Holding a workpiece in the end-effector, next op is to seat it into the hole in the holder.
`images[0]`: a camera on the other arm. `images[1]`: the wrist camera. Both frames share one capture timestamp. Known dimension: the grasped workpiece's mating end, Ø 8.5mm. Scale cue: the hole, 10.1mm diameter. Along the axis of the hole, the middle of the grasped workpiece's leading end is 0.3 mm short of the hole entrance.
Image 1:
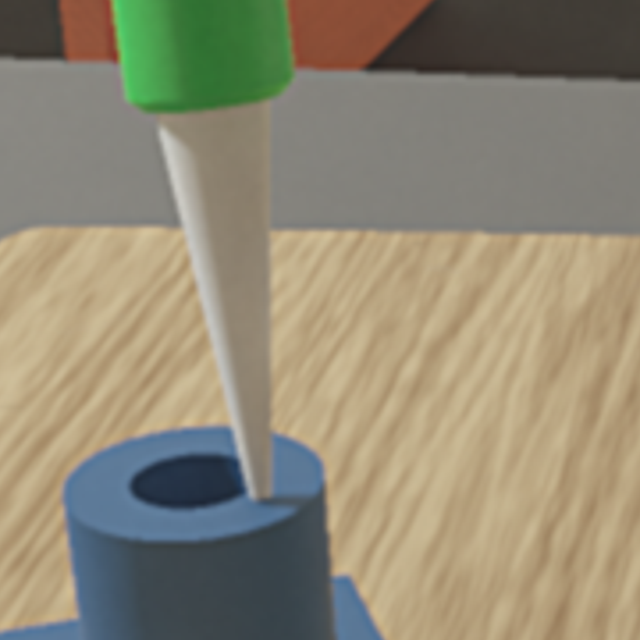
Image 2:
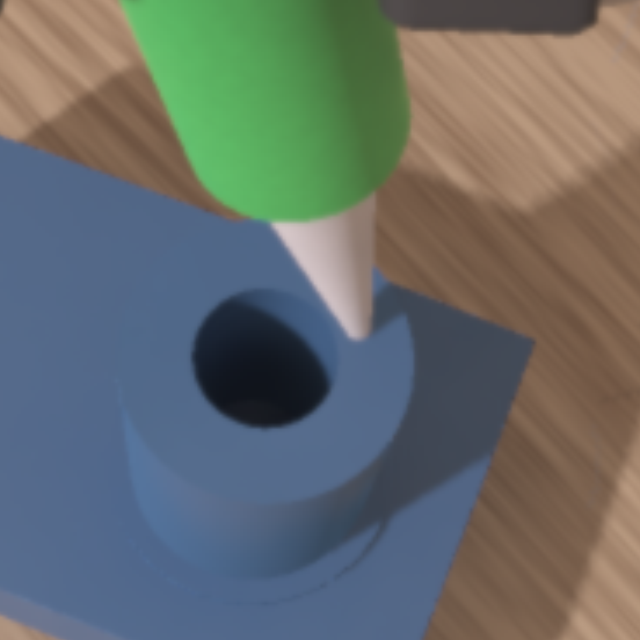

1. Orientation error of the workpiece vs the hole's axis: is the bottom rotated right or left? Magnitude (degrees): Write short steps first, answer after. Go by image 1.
Bottom at [261, 495]
30 mm back along its center line: [211, 94]
If it were straight, that would be at [229, 110]
The difference has a component of 15.6 px left
At about 13.98 px/mm, that's 15.6 / 13.98 = 1.1 mm
Its rear end leans asin(1.1 / 30) = 2° that way, so its bottom points right
=> right, 2°
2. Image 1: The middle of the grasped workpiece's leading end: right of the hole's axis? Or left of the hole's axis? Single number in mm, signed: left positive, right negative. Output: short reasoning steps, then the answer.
Bottom at [261, 495], hole at [193, 480]
Gap along the axis ≈ 0.3 mm
Pushed straight in, it lands at [261, 499]
Its miss has a component of 66.5 px right
Scale that way ≈ 12.97 px/mm
Offset = 66.5 / 12.97 = 5.1 mm
=> -5.1
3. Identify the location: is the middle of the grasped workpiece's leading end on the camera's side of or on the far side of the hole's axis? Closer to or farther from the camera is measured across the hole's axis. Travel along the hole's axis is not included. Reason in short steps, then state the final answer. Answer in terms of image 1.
Image 1: bottom at [261, 495], hole at [193, 480]
Image 2: bottom at [358, 328], hole at [265, 357]
Let g be the gap along the axis, d the offset away from image 1's camera, and s the offset to the right in image 1
s ≈ 5.1 mm
In image 1 it looks -1.6 mm out along the axis: 0.91 g + 0.42 d - 0.01 s = -1.6
In image 2 it looks 6.1 mm across the axis (right is positive): -0.92 d + 0.39 s = 6.1
Solving: g = 0.4 mm, d = -4.5 mm
=> camera's side
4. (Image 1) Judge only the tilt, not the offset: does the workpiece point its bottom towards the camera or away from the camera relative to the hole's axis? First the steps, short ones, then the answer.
If it were straight, the workpiece would be seen about 64° from end-on
It's seen about 76° from end-on
Its rear end leans 76 - 64 = 12° away from the camera, so its bottom points towards the camera
=> towards
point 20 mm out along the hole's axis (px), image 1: [169, 235]
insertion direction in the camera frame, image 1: [0.08, 0.84, 0.53]
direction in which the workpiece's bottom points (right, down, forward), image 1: [0.12, 0.93, 0.35]
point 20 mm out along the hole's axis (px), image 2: [279, 259]
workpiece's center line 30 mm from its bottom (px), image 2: [298, 124]
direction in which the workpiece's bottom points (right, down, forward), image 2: [0.19, 0.22, 0.96]
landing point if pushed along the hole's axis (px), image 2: [358, 329]
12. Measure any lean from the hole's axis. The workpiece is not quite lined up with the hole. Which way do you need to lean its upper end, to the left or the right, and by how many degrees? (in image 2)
To the right, 12°
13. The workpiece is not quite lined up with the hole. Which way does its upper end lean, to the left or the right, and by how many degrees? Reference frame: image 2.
To the left, 12°
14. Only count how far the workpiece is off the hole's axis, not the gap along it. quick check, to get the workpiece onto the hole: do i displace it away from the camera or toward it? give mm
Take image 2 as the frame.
toward the camera, 3.5 mm
